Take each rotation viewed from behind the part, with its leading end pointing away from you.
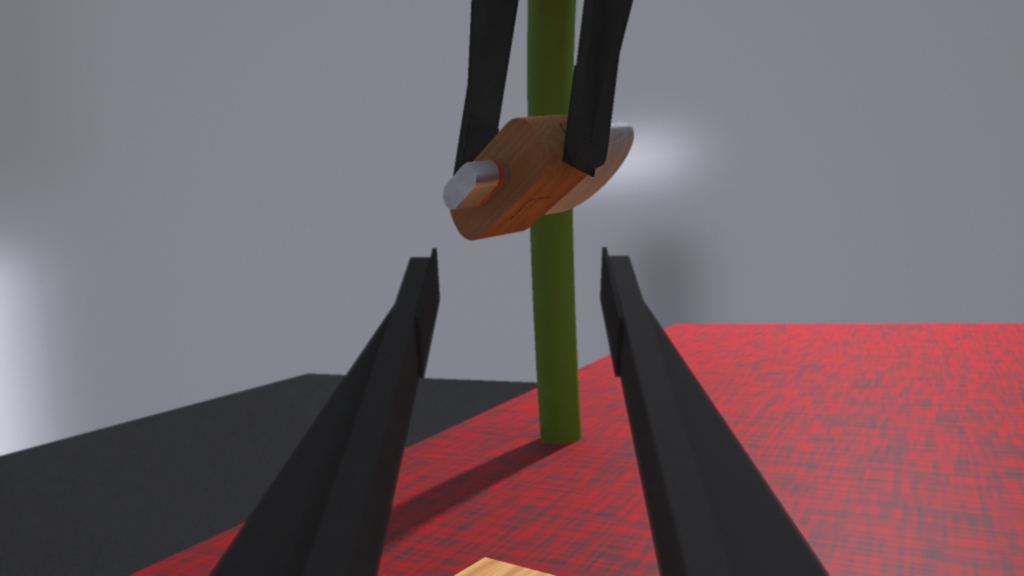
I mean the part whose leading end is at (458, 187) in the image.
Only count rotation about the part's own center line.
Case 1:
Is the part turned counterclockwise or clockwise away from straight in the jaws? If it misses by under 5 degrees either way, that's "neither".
Clockwise
